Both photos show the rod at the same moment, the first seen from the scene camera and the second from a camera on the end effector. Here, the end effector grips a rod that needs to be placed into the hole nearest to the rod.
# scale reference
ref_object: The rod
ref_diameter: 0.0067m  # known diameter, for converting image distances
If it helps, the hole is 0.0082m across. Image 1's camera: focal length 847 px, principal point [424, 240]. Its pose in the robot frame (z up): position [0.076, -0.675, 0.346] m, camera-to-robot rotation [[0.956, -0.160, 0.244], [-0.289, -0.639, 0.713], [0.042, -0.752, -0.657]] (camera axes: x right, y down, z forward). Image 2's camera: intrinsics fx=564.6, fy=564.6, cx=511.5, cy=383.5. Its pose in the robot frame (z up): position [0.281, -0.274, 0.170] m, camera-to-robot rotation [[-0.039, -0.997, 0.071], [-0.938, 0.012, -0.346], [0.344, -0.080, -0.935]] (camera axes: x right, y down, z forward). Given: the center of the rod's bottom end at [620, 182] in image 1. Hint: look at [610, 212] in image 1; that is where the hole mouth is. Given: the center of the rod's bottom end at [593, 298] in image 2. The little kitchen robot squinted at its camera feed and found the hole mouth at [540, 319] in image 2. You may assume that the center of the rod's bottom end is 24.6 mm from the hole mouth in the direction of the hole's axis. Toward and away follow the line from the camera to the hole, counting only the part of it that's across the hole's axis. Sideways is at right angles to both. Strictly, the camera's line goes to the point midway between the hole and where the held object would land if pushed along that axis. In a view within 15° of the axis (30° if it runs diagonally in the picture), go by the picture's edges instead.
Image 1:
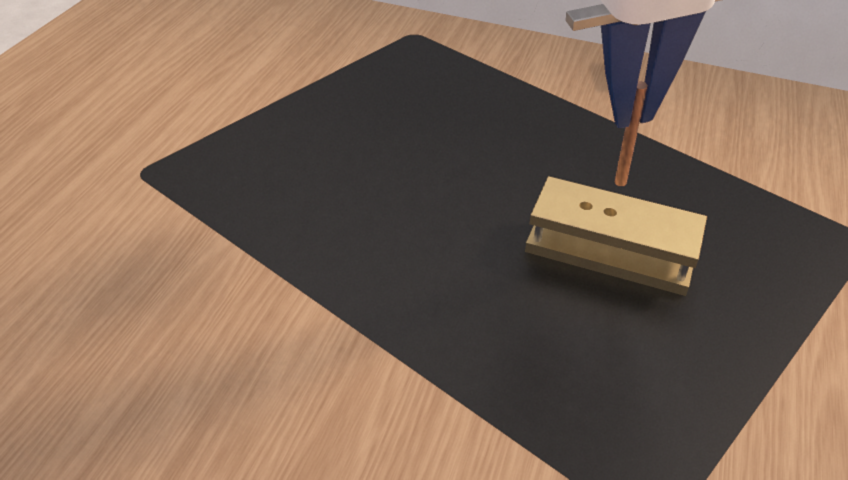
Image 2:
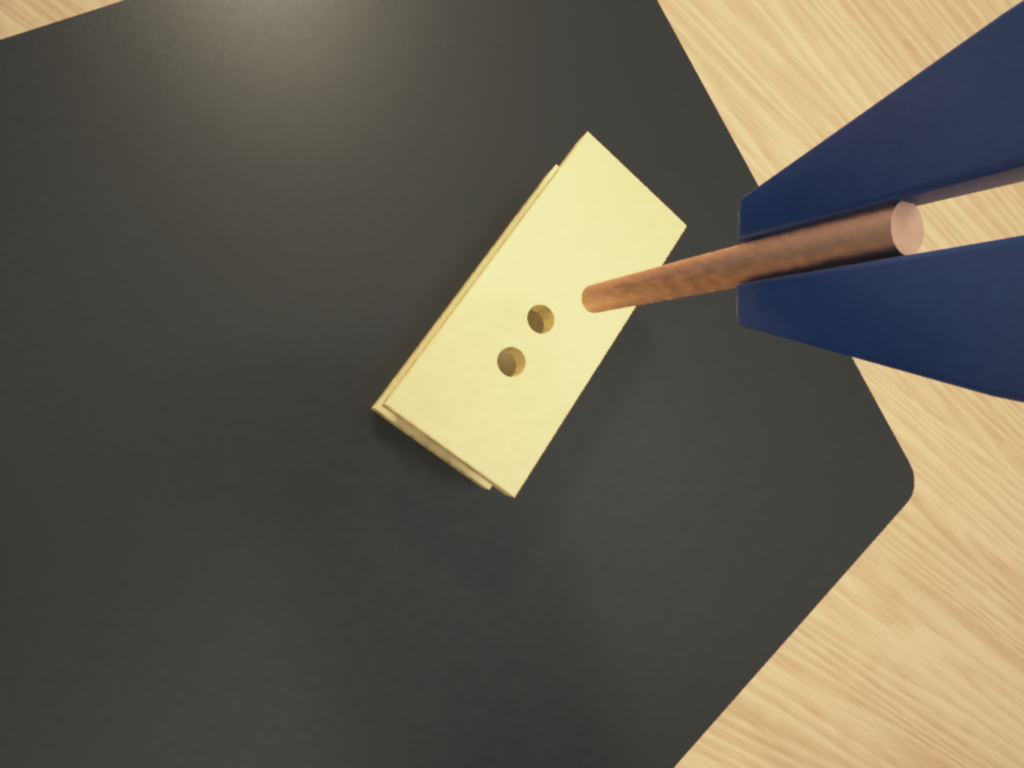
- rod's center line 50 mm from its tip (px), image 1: [634, 114]
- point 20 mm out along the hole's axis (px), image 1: [616, 185]
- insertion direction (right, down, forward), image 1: [-0.04, 0.75, 0.66]
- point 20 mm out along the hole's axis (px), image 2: [573, 303]
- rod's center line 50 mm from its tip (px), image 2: [774, 258]
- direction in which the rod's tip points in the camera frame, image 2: [-0.43, -0.01, 0.90]
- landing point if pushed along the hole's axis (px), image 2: [550, 318]
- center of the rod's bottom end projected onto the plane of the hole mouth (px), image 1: [612, 215]

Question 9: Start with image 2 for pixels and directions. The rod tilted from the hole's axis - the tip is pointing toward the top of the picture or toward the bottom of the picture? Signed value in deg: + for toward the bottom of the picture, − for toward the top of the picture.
-7

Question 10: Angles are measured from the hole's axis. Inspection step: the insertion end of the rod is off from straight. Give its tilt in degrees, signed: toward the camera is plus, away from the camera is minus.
2°

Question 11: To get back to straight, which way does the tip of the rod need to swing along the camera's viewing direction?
Away from the camera

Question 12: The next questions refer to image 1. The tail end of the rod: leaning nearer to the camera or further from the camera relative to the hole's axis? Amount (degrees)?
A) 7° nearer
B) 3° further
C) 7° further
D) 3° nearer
A

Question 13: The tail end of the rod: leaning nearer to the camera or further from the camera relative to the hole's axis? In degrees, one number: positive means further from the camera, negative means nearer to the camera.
-7

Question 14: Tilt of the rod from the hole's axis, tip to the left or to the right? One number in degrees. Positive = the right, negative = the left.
1
